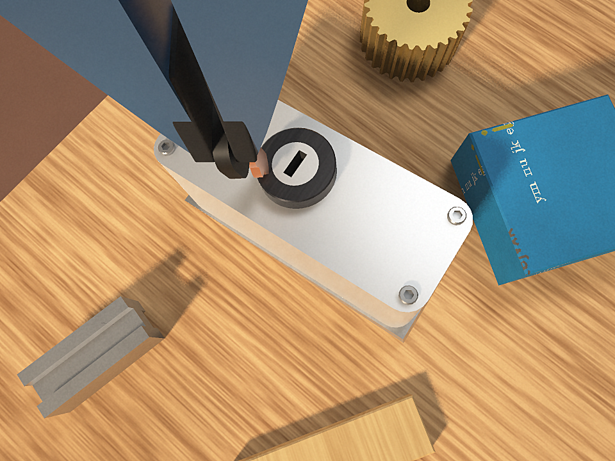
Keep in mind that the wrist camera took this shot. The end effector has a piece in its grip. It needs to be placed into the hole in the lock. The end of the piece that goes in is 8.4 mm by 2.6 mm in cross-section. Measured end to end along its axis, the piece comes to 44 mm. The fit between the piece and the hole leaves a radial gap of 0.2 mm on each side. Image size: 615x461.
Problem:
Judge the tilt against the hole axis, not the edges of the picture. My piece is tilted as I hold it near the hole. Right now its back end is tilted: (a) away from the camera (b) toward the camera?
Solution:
b
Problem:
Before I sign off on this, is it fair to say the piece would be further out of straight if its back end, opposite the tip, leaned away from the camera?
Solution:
No
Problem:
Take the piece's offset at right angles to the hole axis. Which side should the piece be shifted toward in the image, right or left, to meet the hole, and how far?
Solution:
Right, 9.5 mm
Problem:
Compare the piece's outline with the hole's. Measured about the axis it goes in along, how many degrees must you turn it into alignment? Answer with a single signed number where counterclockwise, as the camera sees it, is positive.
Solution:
-33.5 degrees
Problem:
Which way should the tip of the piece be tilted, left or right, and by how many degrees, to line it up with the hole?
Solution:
Left, 5.7 degrees
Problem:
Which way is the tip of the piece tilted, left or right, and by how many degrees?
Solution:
Right, 5.7 degrees
